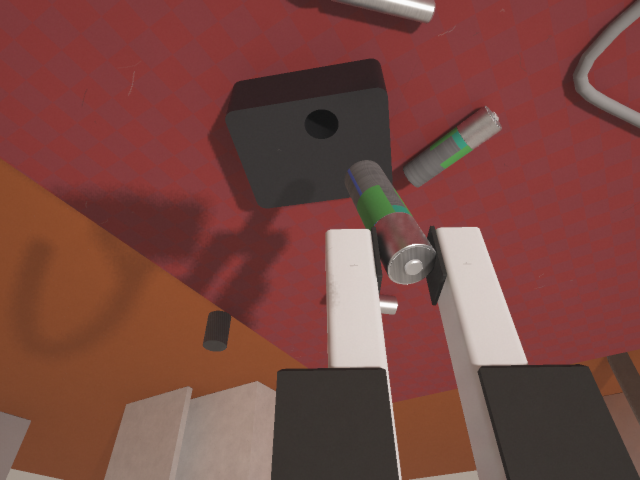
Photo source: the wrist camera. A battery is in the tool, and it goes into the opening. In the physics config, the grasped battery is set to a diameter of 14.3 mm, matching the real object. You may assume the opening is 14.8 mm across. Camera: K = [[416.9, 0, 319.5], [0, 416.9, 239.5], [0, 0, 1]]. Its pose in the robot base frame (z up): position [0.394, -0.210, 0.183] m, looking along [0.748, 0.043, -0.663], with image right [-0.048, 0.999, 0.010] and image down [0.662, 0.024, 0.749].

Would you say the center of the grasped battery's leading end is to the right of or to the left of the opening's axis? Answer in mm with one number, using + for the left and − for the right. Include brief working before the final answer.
Leading end at (363, 177), opening at (321, 124)
Gap along the axis ≈ 39.7 mm
Pushed straight in, it lands at (356, 117)
Its miss has a component of 34.9 px to the right
Scale that way ≈ 2.33 px/mm
Offset = 34.9 / 2.33 = 15.0 mm
=> -15.0
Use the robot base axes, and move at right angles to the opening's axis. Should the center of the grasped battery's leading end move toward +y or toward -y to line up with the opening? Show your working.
Move to the right ≈ -15.0 mm, along [-0.14, 0.99, 0.00]
Move further from the camera ≈ 2.1 mm, along [0.99, 0.14, 0.00]
y: -15.0 × 0.99 + 2.1 × 0.14 = -14.6 mm
=> -y
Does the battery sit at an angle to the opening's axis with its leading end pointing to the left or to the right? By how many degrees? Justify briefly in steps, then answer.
Leading end at (363, 177)
50 mm back along its center line: (412, 265)
If it were straight, that would be at (377, 291)
The difference has a component of 35.1 px to the right
At about 3.64 px/mm, that's 35.1 / 3.64 = 9.6 mm
Its tail end leans asin(9.6 / 50) = 11° that way, so its leading end points to the left
=> Left, 11°
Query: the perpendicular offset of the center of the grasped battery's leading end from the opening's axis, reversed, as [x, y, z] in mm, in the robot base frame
[4.3, -14.5, 0.0]
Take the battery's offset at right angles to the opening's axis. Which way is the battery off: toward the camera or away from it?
Toward the camera, 2.1 mm.
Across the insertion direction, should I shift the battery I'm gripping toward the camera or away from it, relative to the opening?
I should shift it away from the camera.
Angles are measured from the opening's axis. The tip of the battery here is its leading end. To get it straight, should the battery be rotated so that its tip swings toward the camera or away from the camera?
Toward the camera
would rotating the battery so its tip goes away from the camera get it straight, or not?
no
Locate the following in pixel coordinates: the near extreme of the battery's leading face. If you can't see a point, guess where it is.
(362, 160)
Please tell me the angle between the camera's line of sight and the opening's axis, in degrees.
33°
